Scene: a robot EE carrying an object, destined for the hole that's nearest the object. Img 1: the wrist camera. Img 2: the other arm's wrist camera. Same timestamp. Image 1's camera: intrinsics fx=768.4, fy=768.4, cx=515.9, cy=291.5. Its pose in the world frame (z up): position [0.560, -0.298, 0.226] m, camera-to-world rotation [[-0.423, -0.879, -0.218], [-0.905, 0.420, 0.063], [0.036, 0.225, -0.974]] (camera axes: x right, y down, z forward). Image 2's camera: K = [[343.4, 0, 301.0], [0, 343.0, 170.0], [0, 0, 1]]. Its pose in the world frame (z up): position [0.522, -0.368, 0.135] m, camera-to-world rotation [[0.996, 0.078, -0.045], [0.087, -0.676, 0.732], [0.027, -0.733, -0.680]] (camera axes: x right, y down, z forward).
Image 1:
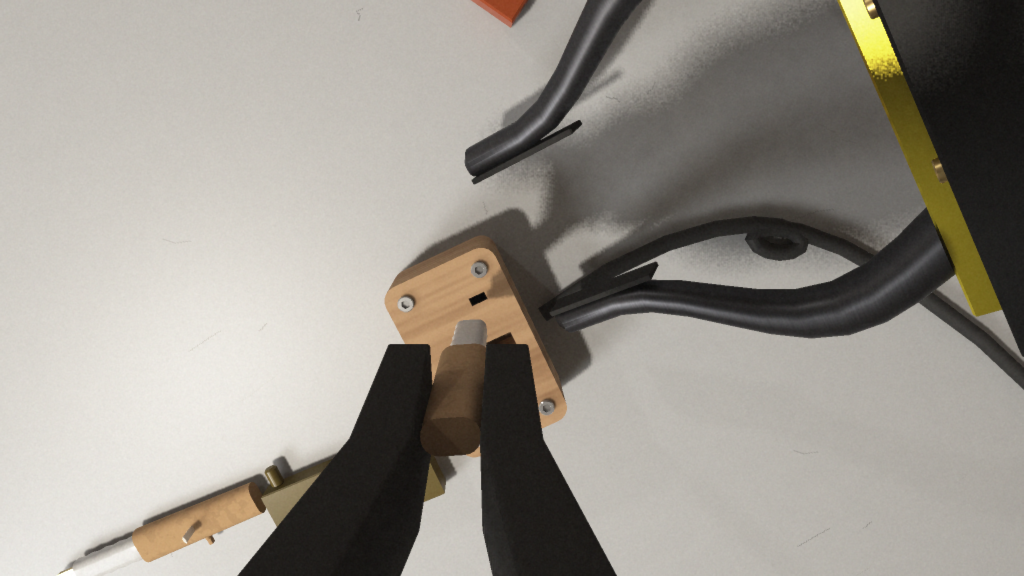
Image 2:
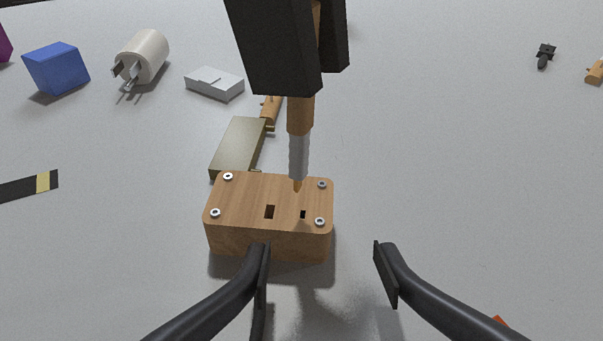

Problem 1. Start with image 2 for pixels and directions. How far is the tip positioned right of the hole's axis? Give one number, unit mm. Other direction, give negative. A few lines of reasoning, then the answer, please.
Tip at (297, 191), hole at (302, 214)
Gap along the axis ≈ 11.1 mm
Pushed straight in, it lands at (297, 209)
Its miss has a component of 5.9 px left
Scale that way ≈ 2.34 px/mm
Offset = 5.9 / 2.34 = 2.5 mm
Answer: -2.5

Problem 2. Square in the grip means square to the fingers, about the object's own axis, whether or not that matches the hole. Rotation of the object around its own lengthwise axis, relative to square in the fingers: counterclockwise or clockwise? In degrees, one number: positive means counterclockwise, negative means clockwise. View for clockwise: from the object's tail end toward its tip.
4

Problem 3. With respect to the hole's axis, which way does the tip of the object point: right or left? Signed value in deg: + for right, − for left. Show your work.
Tip at (297, 191)
30 mm back along its center line: (299, 130)
If it were straight, that would be at (299, 132)
The difference has a component of 0.7 px right
At about 2.86 px/mm, that's 0.7 / 2.86 = 0.2 mm
Its tail end leans asin(0.2 / 30) = 0° that way
Answer: 0

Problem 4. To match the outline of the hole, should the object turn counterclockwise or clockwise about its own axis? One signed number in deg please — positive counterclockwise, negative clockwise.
21

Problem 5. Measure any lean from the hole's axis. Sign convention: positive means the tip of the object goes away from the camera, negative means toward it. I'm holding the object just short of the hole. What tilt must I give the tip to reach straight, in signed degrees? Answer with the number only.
2

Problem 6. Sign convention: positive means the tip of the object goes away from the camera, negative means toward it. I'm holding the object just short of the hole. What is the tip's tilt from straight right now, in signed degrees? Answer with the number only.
-2

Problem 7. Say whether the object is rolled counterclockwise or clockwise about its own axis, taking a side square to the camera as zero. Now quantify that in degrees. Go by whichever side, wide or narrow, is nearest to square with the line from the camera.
Hard to tell from this view: probably between 47 deg clockwise and 17 deg clockwise. I'd look again from closer, or from another side.
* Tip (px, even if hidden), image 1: (473, 321)
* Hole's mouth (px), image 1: (478, 298)
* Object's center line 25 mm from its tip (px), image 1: (467, 351)
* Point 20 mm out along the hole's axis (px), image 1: (477, 317)
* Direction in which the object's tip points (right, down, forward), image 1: [0.00, -0.24, 0.97]
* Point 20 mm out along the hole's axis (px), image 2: (304, 180)
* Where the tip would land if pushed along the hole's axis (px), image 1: (474, 311)

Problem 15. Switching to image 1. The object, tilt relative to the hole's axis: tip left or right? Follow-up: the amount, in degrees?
2 deg right

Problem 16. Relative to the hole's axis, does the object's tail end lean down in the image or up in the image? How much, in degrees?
1 deg down
